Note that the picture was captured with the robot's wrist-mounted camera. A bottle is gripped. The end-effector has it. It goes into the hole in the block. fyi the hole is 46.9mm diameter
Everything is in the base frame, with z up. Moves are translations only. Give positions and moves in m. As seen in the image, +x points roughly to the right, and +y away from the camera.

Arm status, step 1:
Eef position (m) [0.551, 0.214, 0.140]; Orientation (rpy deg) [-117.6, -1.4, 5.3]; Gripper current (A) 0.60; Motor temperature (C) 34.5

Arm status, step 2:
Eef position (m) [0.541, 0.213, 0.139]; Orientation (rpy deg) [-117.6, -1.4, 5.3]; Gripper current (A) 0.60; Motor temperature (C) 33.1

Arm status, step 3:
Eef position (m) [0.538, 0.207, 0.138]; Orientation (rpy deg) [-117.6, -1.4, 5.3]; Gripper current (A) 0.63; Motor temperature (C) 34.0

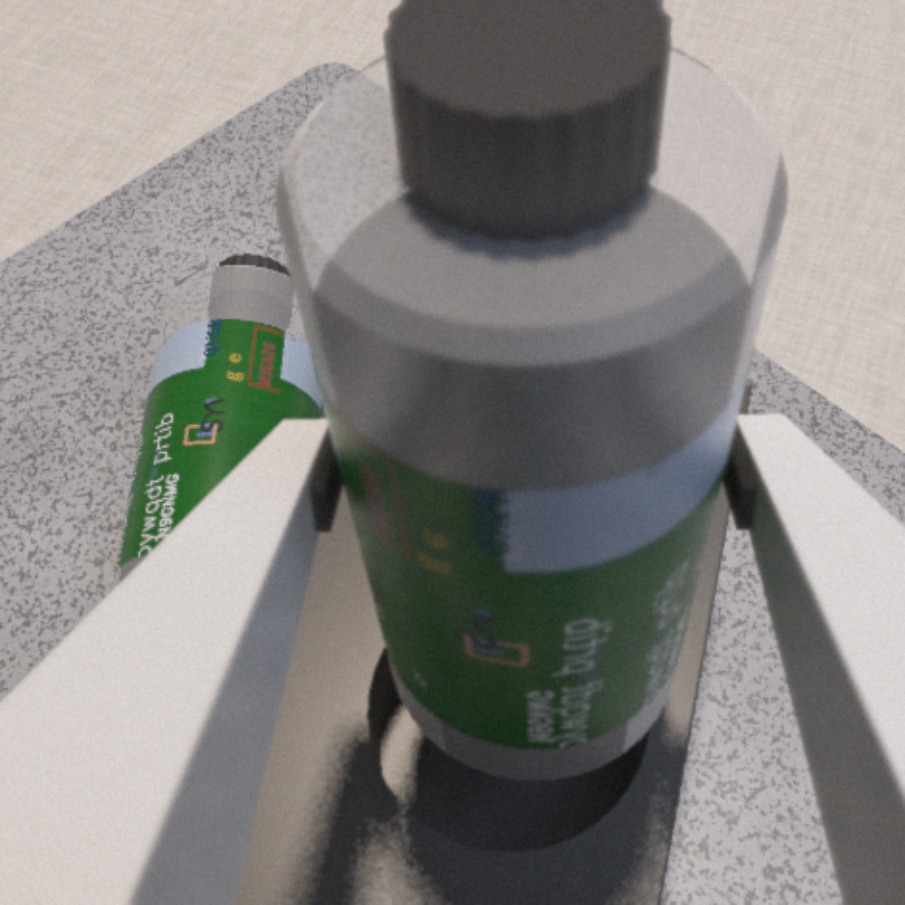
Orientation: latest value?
[-117.6, -1.4, 5.3]
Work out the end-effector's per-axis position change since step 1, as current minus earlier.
[-0.013, -0.007, -0.002]
